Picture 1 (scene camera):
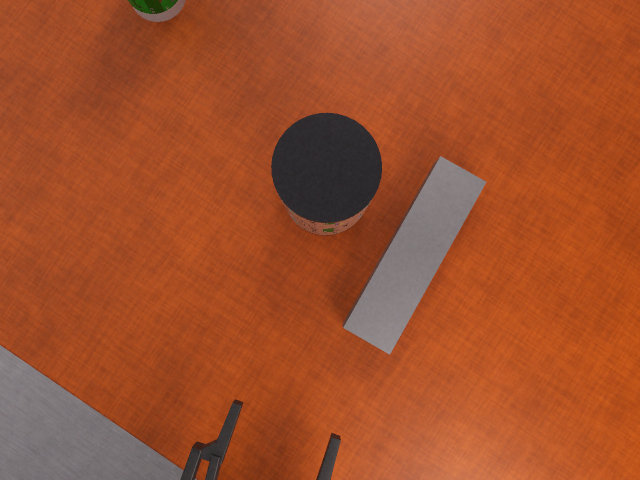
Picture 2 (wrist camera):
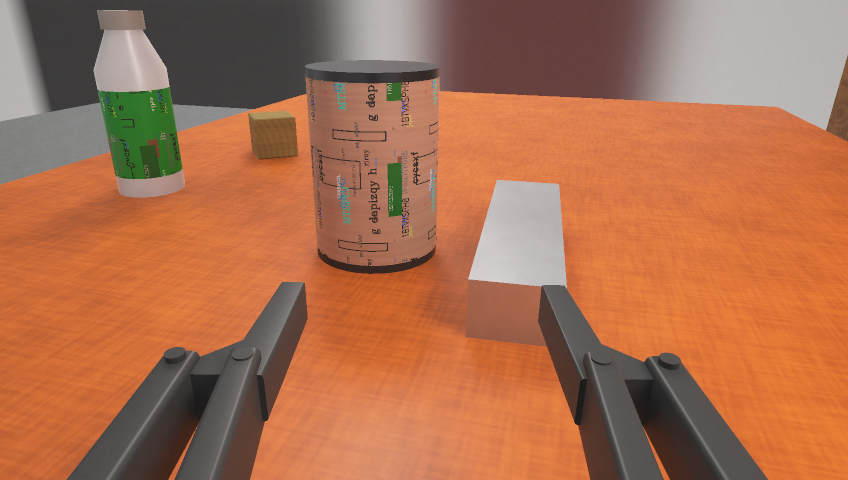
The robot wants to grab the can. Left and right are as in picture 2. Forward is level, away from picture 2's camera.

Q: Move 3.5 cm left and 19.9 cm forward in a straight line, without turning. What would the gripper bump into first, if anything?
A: The can
